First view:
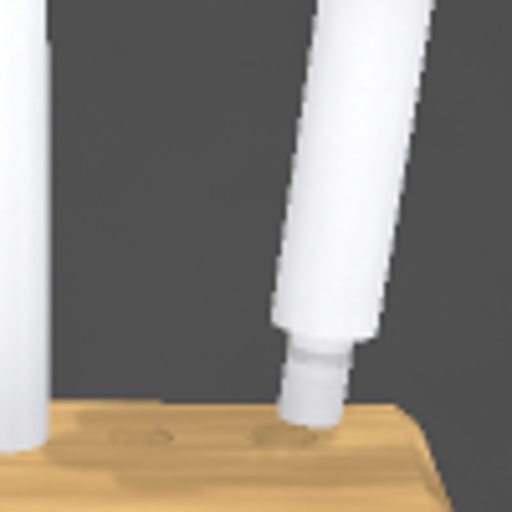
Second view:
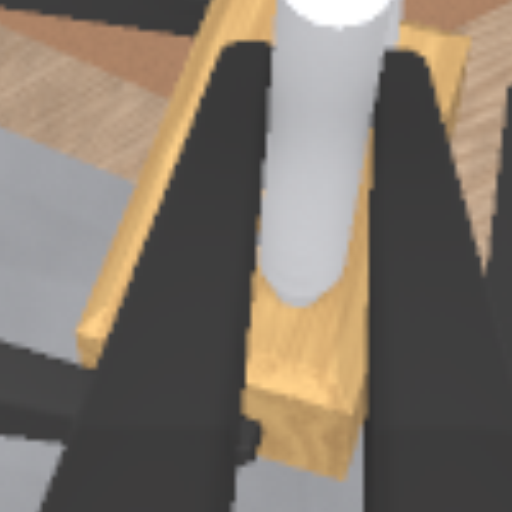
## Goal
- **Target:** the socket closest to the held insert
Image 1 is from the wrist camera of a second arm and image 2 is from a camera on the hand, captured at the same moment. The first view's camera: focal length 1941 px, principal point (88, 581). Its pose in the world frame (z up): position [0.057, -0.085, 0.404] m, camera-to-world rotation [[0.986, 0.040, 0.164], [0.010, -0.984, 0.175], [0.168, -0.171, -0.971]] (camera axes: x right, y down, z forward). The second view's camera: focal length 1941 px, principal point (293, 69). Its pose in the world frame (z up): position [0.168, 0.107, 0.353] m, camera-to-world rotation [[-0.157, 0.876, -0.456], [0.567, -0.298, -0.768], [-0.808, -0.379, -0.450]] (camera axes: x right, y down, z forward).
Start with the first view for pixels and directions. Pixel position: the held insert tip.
(309, 418)

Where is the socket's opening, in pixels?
(282, 437)

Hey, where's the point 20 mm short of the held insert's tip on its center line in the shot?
(349, 165)

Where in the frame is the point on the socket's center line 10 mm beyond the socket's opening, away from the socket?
(288, 315)

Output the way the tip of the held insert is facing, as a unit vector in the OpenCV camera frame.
[-0.11, 0.92, 0.37]

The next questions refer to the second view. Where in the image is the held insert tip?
(298, 283)

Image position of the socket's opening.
(289, 265)

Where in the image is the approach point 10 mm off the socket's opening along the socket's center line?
(291, 216)

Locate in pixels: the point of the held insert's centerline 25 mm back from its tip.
(311, 183)

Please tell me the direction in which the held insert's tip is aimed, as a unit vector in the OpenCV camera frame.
[-0.04, 0.45, 0.89]

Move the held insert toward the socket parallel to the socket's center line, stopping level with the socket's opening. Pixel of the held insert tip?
(298, 288)

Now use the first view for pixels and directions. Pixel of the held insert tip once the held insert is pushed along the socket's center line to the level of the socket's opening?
(308, 430)

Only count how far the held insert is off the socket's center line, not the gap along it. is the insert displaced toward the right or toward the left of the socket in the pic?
toward the right

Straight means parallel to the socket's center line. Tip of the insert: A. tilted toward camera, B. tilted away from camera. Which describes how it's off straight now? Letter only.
A

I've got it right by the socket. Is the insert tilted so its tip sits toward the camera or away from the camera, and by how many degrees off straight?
Tip toward the camera, 4°

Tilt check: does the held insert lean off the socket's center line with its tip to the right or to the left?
left

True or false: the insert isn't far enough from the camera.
False

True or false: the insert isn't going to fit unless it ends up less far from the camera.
True
